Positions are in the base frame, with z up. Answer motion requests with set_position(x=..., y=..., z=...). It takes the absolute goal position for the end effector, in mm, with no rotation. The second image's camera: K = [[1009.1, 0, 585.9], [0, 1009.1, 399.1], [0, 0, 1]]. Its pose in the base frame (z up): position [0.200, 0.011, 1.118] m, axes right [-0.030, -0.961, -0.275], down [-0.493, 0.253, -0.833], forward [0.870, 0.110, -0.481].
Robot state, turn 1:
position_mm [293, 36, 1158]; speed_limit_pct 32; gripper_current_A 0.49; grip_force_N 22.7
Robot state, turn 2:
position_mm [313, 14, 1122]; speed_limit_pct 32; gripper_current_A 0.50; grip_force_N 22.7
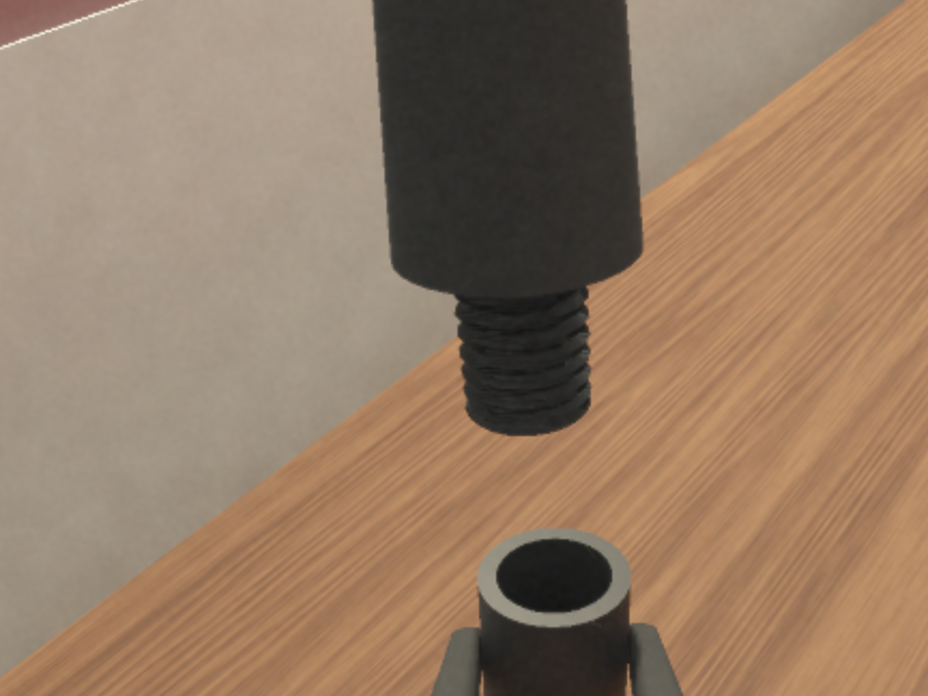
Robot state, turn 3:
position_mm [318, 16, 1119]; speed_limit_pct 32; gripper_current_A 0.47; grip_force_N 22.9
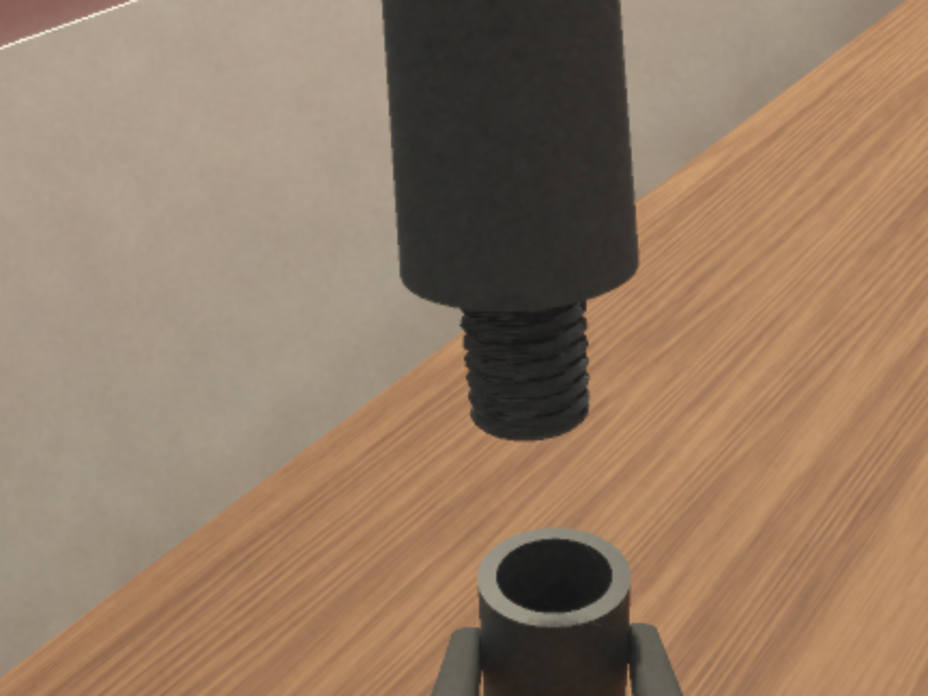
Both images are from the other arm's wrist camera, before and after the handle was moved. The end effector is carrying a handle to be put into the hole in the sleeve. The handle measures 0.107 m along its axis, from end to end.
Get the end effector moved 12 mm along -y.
set_position(x=318, y=4, z=1119)
